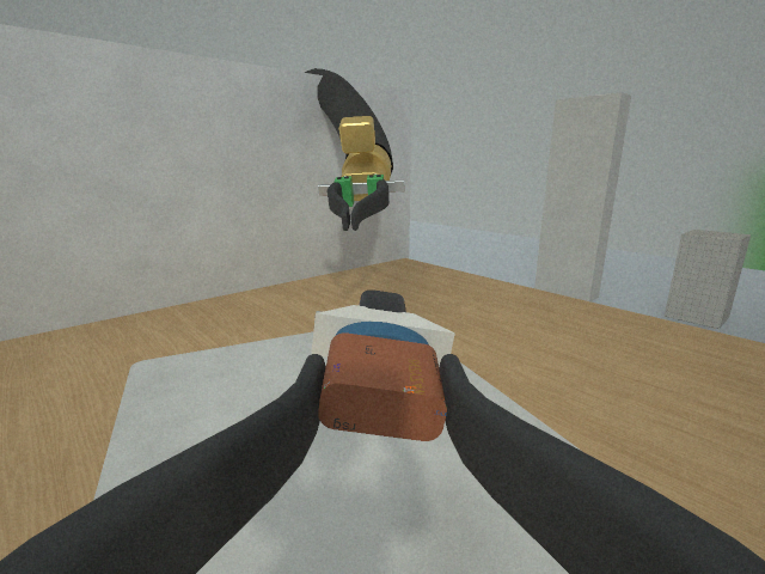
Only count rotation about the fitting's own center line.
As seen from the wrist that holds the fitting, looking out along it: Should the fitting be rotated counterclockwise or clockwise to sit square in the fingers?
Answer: Counterclockwise
